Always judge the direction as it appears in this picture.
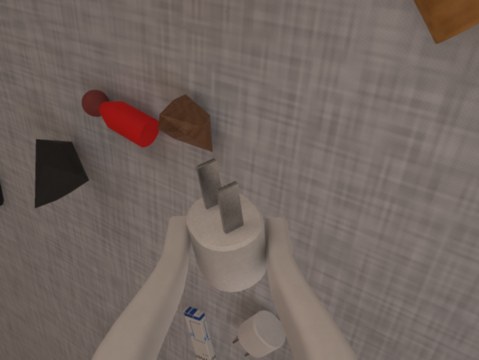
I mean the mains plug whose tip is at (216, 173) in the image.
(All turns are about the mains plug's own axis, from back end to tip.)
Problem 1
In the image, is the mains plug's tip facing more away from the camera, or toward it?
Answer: toward

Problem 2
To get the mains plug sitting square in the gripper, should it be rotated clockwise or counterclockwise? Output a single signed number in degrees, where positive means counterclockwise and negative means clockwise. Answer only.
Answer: -30
